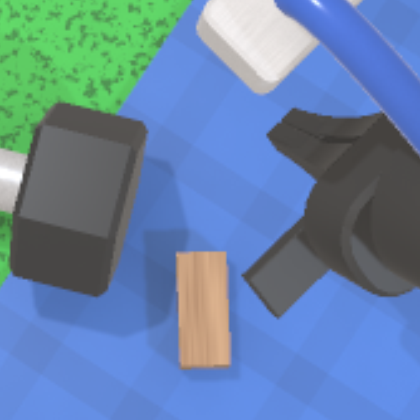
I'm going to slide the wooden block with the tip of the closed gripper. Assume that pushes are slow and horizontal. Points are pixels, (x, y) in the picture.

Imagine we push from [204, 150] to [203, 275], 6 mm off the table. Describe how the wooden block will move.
It slides along with almost no turn.
